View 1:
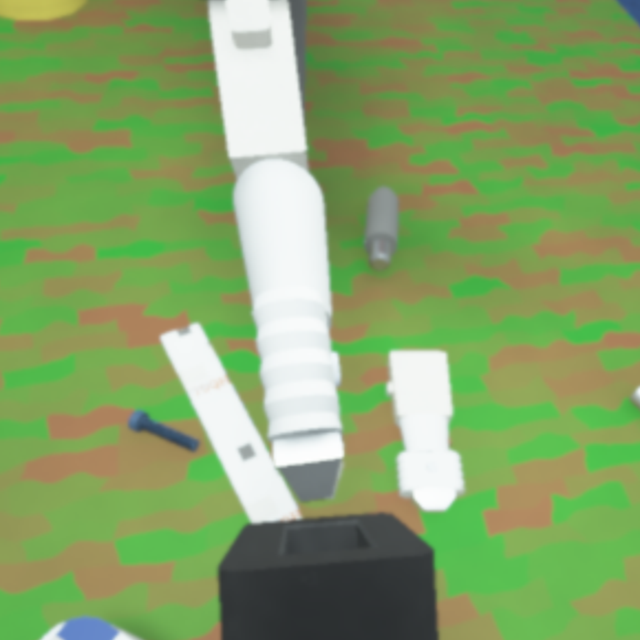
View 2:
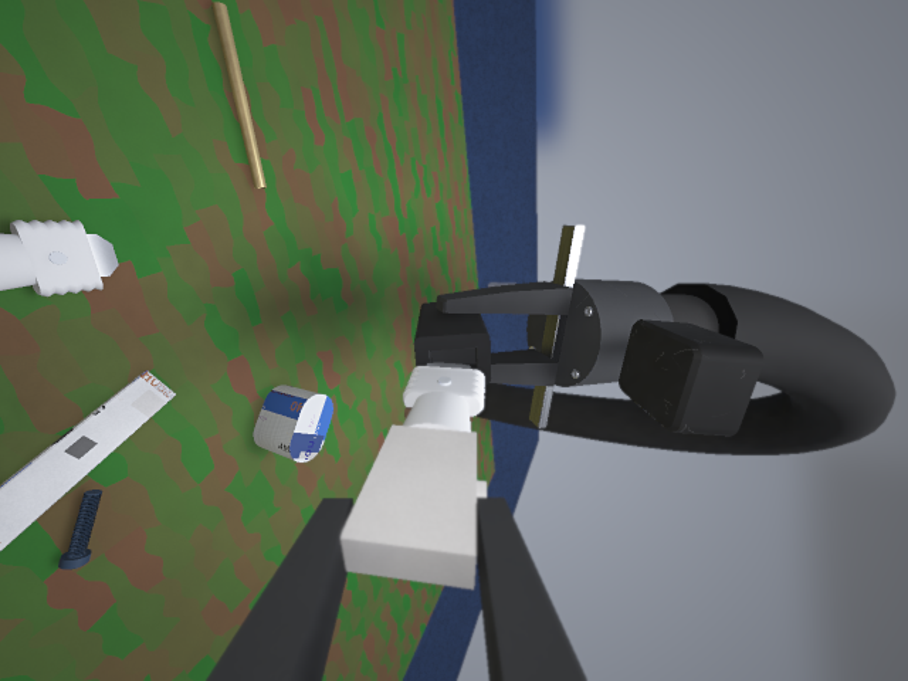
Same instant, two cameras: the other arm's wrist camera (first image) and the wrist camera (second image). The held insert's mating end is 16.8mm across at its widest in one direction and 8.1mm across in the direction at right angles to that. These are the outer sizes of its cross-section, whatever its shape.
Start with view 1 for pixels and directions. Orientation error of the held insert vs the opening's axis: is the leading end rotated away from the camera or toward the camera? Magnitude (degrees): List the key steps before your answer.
If it were straight, the held insert would be seen about 83° from end-on
It's seen about 91° from end-on
Its back end leans 91 - 83 = 8° away from the camera, so its leading end points toward the camera
=> toward, 8°
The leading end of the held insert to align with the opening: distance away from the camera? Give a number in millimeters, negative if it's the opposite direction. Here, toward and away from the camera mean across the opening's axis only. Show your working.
View 1: leading end at (317,499), opening at (325,534)
View 2: leading end at (450,367), opening at (454,361)
Let g be the gap along the axis, d the offset away from view 1's camera, and s the offset to the right in view 1
s ≈ -0.7 mm
In view 1 it looks 4.7 mm out along the axis: 0.98 g + 0.19 d = 4.7
In view 2 it looks -1.9 mm across the axis (right is positive): -1.0 d + 0.07 s = -1.9
Solving: g = 4.4 mm, d = 1.9 mm
=> -1.9
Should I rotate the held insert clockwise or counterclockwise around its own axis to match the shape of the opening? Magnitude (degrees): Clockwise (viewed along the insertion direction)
counterclockwise, 4°
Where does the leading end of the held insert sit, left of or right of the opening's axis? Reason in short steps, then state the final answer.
Leading end at (317,499), opening at (325,534)
Gap along the axis ≈ 4.5 mm
Pushed straight in, it lands at (319,532)
Its miss has a component of 5.2 px left
Scale that way ≈ 7.49 px/mm
Offset = 5.2 / 7.49 = 0.7 mm
=> left
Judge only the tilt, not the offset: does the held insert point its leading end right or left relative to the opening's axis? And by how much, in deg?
right, 4°
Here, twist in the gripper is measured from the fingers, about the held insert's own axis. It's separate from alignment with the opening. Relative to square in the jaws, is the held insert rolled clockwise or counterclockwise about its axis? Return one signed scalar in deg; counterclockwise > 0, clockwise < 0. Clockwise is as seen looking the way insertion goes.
0
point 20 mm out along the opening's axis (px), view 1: (316,384)
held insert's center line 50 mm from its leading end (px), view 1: (274,163)
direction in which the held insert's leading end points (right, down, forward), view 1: [0.14, 0.98, -0.13]
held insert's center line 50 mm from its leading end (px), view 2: (429,460)
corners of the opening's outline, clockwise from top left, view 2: (430,351), (476,348), (477,371), (432,374)
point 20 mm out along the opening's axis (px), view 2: (456,384)
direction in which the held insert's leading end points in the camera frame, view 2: [0.13, -0.41, 0.90]
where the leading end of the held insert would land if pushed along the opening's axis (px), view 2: (449,363)
